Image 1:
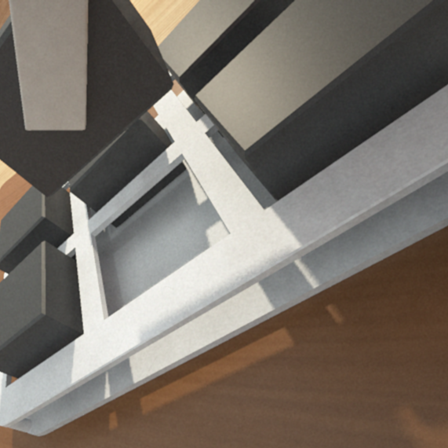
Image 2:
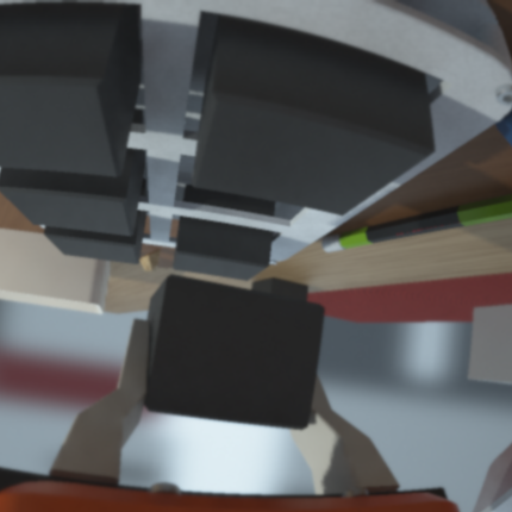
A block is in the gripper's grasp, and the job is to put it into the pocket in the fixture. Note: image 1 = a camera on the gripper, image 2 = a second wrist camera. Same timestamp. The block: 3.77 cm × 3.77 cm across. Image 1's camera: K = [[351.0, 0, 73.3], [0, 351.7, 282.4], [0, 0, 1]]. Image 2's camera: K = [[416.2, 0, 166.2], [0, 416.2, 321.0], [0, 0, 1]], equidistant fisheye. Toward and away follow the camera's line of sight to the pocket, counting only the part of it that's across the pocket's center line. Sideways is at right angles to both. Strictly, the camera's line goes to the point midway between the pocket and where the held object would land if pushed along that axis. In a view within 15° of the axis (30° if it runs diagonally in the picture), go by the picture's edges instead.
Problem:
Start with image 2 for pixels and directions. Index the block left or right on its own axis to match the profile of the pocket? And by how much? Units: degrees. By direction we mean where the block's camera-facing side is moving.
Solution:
6° left
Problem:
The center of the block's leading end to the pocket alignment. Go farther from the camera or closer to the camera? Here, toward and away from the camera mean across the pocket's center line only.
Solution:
Farther
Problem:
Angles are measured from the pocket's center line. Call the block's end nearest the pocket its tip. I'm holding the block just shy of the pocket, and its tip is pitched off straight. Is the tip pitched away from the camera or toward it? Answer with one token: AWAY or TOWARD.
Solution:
AWAY
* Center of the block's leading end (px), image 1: [102, 114]
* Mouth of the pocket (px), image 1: [144, 233]
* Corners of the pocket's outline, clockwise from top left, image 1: [90, 233], [181, 153], [230, 233], [103, 320]
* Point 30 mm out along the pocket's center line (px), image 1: [77, 179]
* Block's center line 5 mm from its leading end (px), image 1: [89, 100]
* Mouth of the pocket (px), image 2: [245, 195]
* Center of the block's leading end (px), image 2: [228, 298]
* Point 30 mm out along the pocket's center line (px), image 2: [235, 287]
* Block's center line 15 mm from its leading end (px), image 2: [219, 355]
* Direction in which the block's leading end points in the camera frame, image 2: [0.16, -0.98, 0.09]
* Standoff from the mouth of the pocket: 35.8 mm
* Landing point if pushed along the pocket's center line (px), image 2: [242, 173]
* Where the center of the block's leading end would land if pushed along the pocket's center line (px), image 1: [181, 193]
